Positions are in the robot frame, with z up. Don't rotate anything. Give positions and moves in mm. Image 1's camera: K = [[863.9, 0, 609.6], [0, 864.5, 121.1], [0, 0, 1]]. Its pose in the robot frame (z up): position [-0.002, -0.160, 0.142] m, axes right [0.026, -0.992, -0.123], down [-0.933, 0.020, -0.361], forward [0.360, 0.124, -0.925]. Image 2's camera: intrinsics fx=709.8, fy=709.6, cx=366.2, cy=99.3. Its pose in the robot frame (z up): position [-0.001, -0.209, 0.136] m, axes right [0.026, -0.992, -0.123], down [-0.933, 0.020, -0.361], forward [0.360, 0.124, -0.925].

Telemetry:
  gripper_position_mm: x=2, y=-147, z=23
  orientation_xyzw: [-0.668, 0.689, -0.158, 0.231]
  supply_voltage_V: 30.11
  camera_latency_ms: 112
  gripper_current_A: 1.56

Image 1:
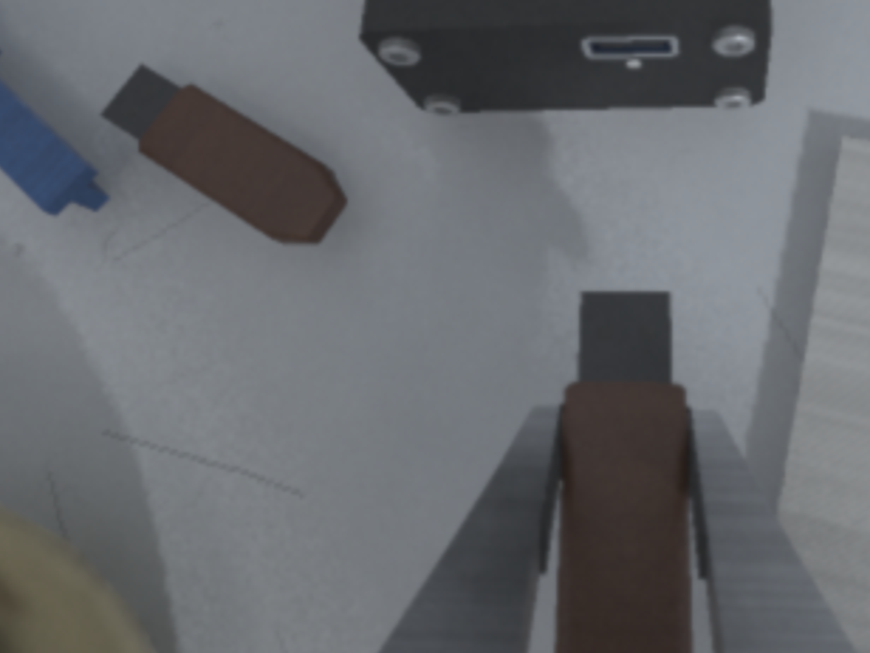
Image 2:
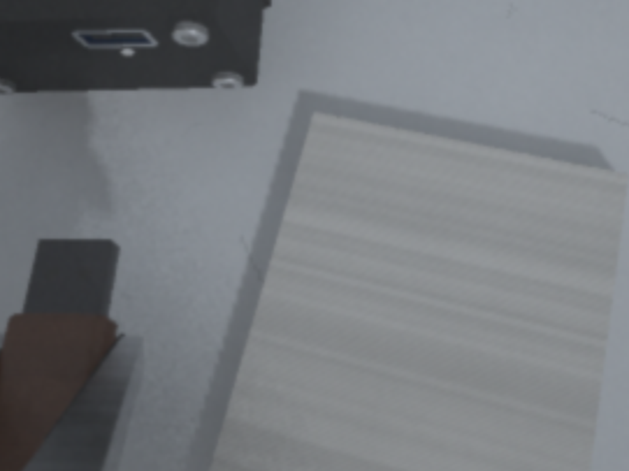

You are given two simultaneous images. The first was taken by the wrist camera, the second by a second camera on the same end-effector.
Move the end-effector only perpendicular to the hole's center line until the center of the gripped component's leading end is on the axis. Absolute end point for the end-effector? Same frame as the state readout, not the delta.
x=2, y=-147, z=23
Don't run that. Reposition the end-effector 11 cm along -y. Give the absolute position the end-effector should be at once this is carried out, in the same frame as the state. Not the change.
x=2, y=-257, z=23
